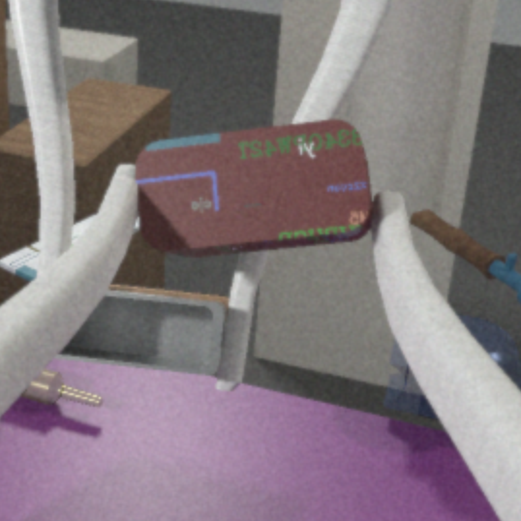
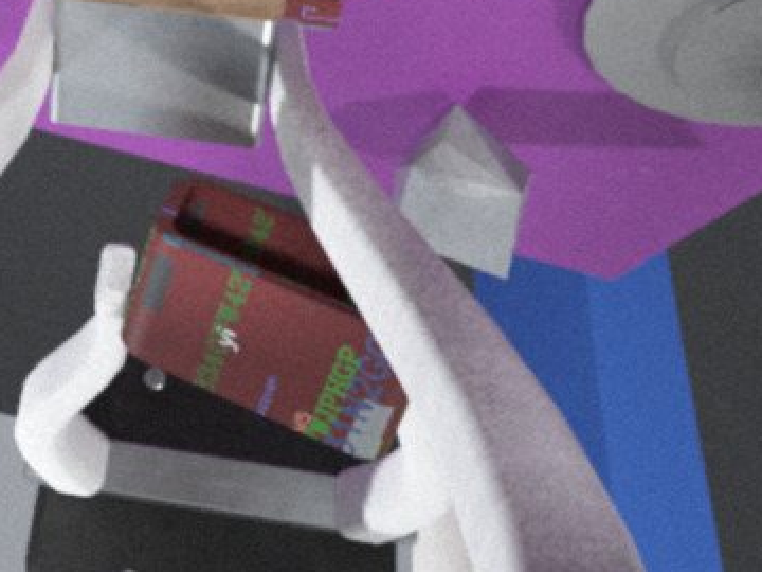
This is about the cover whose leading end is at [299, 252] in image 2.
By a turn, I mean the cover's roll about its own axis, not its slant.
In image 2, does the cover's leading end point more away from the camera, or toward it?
Toward
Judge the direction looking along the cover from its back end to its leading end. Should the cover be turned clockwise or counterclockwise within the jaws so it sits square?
Clockwise
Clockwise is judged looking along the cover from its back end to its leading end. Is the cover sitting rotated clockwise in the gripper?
No
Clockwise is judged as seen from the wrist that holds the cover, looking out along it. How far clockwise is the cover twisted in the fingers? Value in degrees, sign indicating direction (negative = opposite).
-11
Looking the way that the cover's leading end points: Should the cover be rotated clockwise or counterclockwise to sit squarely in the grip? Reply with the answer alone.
Clockwise
